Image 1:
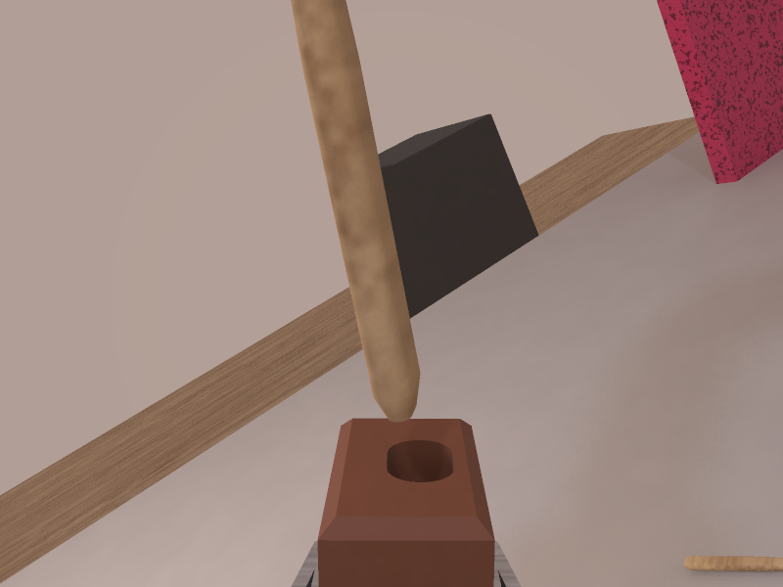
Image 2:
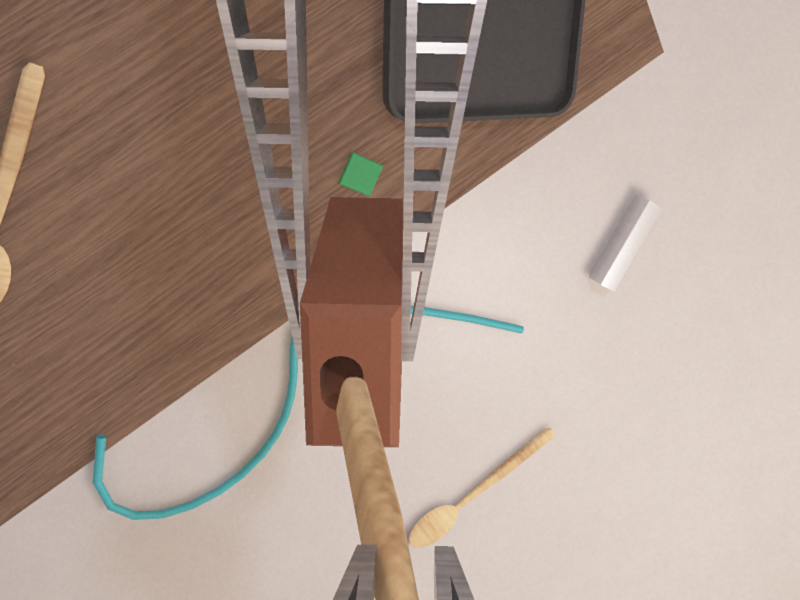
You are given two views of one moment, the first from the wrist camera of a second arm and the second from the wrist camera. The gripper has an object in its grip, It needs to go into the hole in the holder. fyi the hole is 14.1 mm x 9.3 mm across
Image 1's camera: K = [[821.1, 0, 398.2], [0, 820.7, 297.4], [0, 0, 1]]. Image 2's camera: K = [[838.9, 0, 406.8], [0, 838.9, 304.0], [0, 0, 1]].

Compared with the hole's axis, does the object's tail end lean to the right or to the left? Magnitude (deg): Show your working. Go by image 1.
Leading end at (402,411)
30 mm back along its center line: (357,191)
If it were straight, that would be at (402,185)
The difference has a component of 43.9 px to the left
At about 8.08 px/mm, that's 43.9 / 8.08 = 5.4 mm
Its tail end leans asin(5.4 / 30) = 10° that way, so its leading end points to the right
Answer: left, 10°
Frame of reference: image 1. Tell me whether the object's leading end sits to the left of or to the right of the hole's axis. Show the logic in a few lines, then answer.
Leading end at (402,411), hole at (420,460)
Gap along the axis ≈ 8.7 mm
Pushed straight in, it lands at (402,472)
Its miss has a component of 17.3 px to the left
Scale that way ≈ 7.25 px/mm
Offset = 17.3 / 7.25 = 2.4 mm
Answer: left
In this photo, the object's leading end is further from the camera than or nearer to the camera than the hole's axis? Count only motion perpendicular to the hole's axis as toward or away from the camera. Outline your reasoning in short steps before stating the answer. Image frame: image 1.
Image 1: leading end at (402,411), hole at (420,460)
Image 2: leading end at (349,390), hole at (341,384)
Let g be the gap along the axis, d the offset away from image 1's camera, and s the offset to the right in image 1
s ≈ -2.4 mm
In image 1 it looks 6.3 mm out along the axis: 0.91 g + 0.41 d = 6.3
In image 2 it looks 1.0 mm out along the axis: 0.53 g + 0.84 d + 0.12 s = 1.0
Solving: g = 8.7 mm, d = -4.0 mm
Answer: nearer
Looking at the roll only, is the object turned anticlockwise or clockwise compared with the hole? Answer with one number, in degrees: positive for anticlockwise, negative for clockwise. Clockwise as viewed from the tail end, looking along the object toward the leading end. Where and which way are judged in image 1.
-13
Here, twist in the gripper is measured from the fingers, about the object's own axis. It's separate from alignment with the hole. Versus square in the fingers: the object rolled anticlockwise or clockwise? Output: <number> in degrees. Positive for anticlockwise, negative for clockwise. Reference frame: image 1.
-12
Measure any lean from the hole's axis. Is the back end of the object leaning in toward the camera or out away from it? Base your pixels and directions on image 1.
toward
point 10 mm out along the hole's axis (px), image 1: (420,392)
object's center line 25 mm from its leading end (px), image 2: (364,456)
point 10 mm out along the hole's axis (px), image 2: (337,410)
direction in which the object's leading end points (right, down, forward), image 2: [-0.17, -0.38, 0.91]
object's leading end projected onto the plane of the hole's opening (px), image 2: (352,368)
